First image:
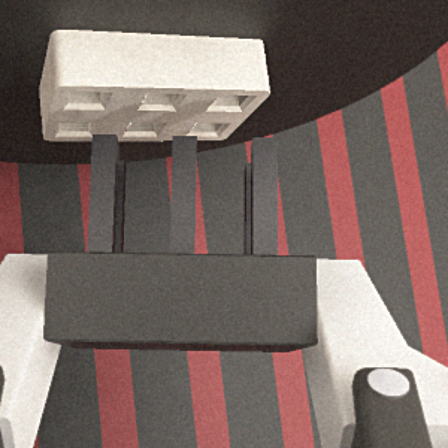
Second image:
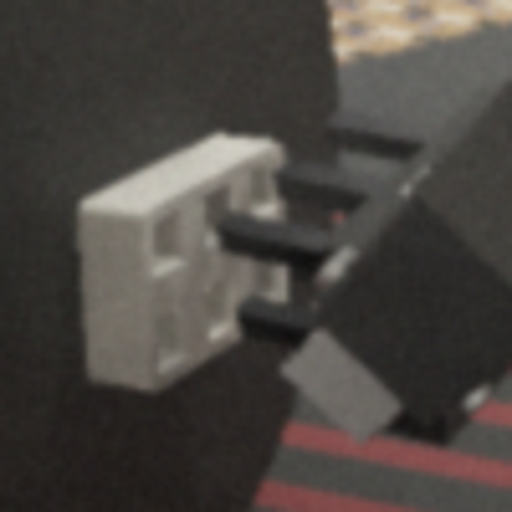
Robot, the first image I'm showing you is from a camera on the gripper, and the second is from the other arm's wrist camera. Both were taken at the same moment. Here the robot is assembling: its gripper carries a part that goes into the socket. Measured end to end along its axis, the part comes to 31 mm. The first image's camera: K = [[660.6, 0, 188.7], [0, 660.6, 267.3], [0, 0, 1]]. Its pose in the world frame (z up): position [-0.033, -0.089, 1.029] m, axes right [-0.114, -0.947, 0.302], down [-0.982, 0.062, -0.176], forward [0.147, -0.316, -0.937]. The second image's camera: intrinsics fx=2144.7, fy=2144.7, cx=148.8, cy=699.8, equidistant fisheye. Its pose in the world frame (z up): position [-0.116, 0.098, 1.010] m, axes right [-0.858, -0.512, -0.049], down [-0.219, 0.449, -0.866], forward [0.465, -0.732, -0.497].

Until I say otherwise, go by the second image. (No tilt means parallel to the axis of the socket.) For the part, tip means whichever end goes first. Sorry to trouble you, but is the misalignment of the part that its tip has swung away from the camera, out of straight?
Yes

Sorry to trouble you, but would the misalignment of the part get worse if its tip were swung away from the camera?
Yes

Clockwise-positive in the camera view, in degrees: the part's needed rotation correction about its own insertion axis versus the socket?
18°

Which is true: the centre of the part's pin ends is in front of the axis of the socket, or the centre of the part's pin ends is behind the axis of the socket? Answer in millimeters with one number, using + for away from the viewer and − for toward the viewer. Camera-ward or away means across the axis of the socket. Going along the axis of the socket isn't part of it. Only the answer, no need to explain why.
1

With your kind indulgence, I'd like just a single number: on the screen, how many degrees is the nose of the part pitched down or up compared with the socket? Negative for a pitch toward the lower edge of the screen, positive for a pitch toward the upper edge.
+4°

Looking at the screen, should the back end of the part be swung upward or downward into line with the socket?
upward
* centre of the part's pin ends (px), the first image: (185, 153)
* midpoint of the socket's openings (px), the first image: (152, 116)
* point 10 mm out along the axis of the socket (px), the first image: (159, 173)
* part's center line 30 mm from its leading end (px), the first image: (181, 340)
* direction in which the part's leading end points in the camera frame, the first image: [0.02, -0.99, 0.16]
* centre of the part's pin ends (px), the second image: (291, 220)
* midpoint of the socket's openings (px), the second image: (219, 262)
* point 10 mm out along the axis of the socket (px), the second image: (292, 272)
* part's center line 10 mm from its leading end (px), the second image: (360, 235)
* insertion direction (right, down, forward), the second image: [-0.86, -0.22, 0.47]
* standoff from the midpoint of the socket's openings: 8 mm
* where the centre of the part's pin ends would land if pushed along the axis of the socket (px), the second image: (230, 212)
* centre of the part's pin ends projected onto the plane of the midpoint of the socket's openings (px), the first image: (179, 103)

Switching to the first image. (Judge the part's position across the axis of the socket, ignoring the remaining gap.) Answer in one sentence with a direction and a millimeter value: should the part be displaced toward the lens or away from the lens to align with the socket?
It should be displaced 4 mm away from the lens.

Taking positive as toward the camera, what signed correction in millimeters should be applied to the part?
-4 mm
